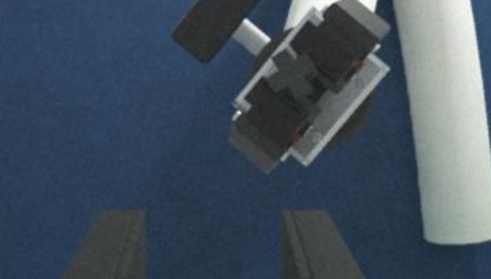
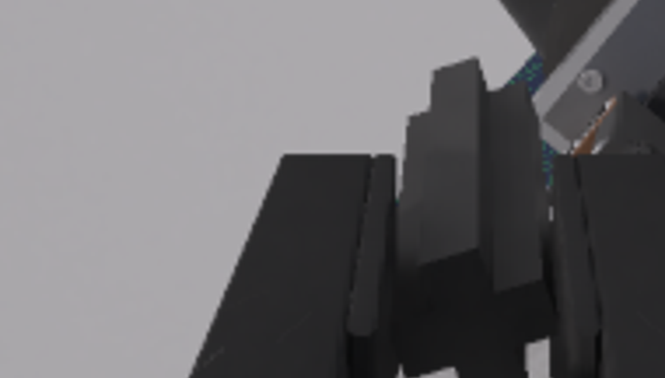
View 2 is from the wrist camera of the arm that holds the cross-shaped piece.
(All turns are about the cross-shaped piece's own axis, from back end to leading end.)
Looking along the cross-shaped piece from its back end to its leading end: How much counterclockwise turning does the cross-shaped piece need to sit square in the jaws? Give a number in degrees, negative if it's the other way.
-18
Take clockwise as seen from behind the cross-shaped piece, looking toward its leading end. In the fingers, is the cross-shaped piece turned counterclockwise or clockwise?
counterclockwise
